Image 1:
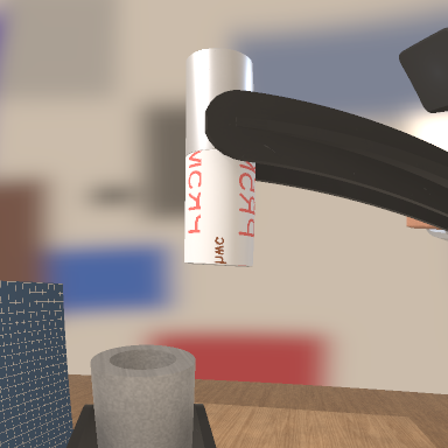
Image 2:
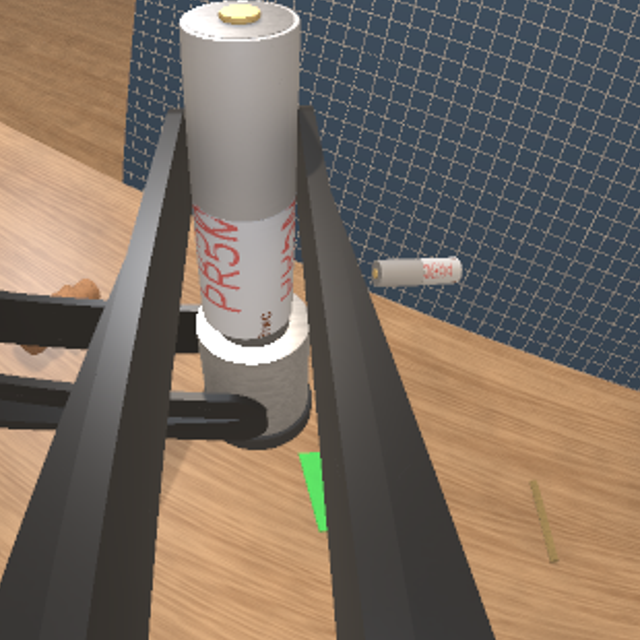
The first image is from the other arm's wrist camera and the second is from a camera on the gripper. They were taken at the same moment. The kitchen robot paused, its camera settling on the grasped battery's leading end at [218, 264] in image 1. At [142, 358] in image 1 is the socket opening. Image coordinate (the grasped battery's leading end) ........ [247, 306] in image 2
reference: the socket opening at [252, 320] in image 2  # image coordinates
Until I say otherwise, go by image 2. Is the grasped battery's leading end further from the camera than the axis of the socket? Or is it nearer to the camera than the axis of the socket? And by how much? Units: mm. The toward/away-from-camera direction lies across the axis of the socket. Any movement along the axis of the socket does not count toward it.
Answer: nearer, 23 mm
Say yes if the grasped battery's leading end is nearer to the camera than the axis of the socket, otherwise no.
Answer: yes
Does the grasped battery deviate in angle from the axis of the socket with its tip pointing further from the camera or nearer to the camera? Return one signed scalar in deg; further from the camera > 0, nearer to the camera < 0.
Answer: 1
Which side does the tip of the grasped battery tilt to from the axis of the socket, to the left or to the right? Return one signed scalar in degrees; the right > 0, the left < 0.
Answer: -1
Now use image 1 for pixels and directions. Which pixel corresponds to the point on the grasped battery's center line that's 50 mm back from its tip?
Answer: [220, 113]
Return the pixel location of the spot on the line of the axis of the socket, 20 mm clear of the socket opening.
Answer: [141, 296]
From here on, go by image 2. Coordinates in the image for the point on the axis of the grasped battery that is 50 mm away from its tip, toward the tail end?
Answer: [241, 119]
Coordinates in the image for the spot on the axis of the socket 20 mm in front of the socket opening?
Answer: [250, 270]
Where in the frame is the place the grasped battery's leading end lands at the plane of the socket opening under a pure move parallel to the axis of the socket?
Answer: [251, 383]
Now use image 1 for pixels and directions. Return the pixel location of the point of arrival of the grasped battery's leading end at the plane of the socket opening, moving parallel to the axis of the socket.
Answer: [215, 357]
